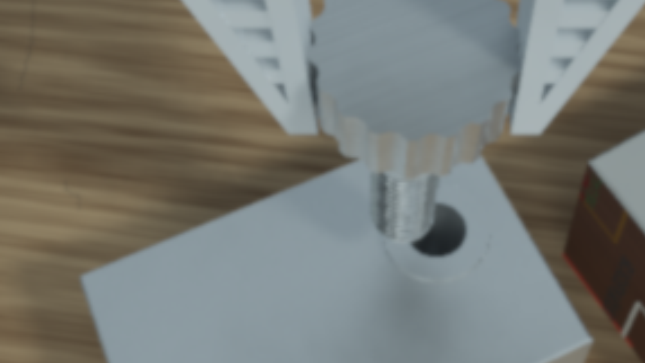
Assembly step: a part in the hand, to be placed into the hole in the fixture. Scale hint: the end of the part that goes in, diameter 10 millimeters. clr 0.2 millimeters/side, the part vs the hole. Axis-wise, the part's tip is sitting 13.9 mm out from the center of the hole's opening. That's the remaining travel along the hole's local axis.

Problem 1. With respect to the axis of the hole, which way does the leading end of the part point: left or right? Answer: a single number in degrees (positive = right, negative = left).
-3
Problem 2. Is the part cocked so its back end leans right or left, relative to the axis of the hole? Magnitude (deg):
Right, 3°
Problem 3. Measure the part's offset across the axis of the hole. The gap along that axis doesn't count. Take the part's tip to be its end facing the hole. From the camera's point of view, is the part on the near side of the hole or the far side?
The near side.
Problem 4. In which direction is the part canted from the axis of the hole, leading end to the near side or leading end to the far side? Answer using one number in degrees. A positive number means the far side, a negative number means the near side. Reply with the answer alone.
5
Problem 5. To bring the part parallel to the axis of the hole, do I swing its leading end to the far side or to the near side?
Near side
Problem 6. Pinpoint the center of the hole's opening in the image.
(436, 229)
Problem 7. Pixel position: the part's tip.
(402, 214)
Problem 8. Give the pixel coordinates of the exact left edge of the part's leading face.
(371, 214)
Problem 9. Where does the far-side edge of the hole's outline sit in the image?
(435, 202)
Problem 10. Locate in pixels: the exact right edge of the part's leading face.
(432, 214)
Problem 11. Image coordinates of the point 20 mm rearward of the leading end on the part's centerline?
(406, 158)
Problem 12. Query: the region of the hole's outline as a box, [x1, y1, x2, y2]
[406, 202, 466, 257]
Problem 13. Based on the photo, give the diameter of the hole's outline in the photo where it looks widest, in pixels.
61 px
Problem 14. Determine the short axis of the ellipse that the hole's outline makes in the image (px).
54 px
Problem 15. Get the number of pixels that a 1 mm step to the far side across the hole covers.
5.2
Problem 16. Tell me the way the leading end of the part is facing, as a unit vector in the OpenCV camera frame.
[-0.04, 0.43, 0.90]
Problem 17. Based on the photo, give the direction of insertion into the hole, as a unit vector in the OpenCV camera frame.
[0.02, 0.50, 0.86]
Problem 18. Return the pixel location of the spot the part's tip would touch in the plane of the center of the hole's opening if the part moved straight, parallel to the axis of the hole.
(404, 252)
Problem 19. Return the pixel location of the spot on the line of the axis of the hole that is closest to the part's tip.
(436, 190)
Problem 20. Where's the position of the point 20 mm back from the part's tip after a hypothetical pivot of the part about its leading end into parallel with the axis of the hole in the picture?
(398, 148)
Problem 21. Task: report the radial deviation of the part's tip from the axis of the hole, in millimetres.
6.9 mm
